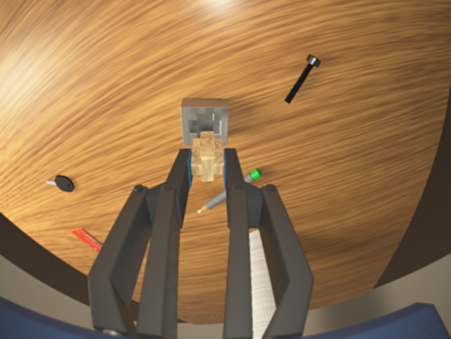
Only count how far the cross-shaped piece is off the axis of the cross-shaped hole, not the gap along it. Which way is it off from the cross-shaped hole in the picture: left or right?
Right
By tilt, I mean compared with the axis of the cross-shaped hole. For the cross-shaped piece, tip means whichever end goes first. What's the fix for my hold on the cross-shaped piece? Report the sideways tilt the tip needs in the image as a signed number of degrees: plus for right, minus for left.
2°
